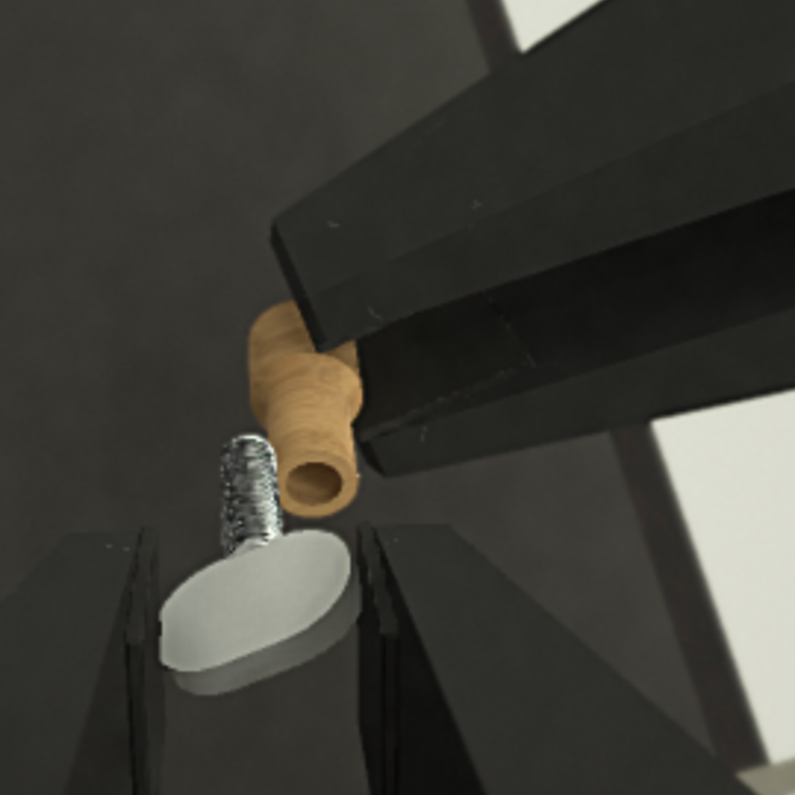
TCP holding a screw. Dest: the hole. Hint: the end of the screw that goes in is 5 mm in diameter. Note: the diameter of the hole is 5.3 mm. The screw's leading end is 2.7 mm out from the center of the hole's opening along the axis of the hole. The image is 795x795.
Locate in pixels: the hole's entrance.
(313, 484)

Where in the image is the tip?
(247, 457)

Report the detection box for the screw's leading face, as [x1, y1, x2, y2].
[220, 434, 275, 479]

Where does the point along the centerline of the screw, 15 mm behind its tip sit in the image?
(255, 565)

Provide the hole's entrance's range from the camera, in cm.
13.5 cm

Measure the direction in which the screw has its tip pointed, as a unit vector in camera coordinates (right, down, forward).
[0.00, -0.52, 0.85]

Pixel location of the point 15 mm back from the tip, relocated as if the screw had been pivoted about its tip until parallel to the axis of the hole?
(252, 576)

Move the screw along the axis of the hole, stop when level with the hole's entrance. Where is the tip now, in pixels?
(247, 438)

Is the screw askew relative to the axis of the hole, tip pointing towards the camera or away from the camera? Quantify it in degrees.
4° away

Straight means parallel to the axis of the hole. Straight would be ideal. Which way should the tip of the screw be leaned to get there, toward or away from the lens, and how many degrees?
Toward the lens, 4°

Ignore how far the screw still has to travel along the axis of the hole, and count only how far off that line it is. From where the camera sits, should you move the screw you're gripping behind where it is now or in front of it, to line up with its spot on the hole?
Behind

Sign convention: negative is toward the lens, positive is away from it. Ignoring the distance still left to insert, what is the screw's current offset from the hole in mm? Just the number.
-5.8

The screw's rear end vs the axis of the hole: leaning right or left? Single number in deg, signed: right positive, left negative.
1
